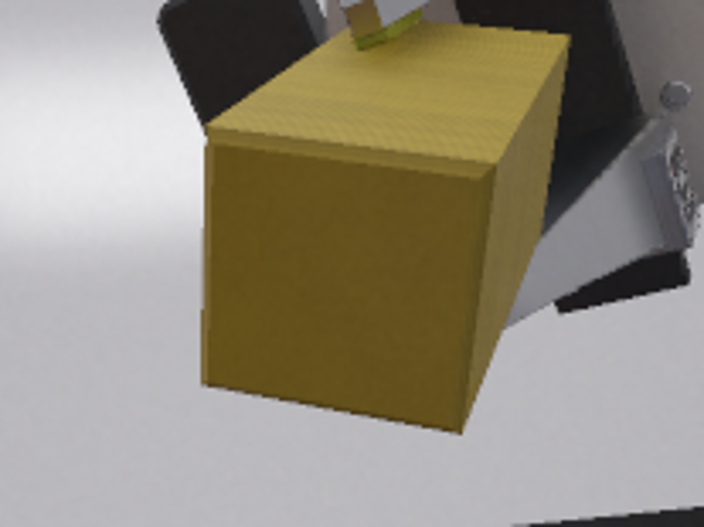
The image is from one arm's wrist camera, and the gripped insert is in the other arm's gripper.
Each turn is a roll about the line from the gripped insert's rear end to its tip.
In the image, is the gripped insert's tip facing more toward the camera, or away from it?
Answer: Toward

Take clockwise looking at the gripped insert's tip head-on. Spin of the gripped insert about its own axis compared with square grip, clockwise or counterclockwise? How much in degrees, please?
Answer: 25° clockwise

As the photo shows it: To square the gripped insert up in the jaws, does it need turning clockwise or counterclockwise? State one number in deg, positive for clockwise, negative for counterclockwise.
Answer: -25

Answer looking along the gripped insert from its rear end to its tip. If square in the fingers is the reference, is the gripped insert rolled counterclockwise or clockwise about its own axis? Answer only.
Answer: Counterclockwise

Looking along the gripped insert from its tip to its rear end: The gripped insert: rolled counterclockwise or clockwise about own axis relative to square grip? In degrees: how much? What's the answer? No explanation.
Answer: 25° clockwise
